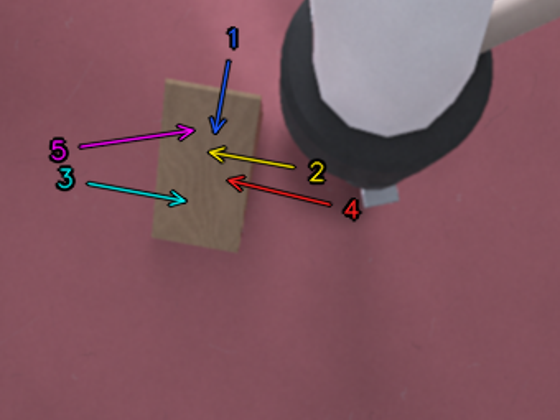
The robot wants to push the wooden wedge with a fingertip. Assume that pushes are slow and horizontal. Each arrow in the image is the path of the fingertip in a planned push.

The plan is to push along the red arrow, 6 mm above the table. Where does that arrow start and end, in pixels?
From (329, 204) to (229, 180)

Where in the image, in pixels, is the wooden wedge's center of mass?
(209, 151)

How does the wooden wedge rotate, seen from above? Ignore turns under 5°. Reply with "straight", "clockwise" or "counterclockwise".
clockwise
